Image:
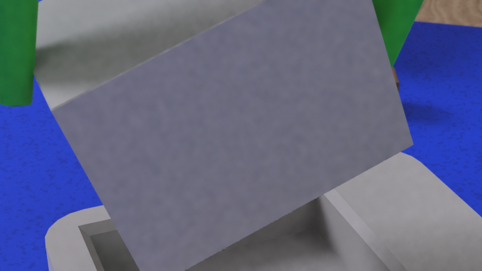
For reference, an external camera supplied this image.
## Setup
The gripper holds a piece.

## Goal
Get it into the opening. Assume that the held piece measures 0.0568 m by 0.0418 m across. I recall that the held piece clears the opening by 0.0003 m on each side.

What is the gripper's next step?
Tilt the piece's top 18° right and 8° farther from the camera, pivoting on its leading end. Shift the piece 1.6 mm left and 3.4 mm farther from the camera. Then guide it straight in.
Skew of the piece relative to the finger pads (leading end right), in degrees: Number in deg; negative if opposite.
26
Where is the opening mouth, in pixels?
(238, 250)
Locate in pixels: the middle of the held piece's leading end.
(244, 163)
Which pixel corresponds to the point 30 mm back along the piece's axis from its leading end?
(193, 44)
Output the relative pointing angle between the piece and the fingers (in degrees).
26°
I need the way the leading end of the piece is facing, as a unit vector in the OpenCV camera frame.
[0.32, 0.76, 0.57]
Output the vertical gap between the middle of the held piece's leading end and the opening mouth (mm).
24.2 mm
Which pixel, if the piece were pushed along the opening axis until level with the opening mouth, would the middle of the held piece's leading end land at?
(245, 259)
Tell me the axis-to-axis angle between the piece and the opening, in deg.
19°
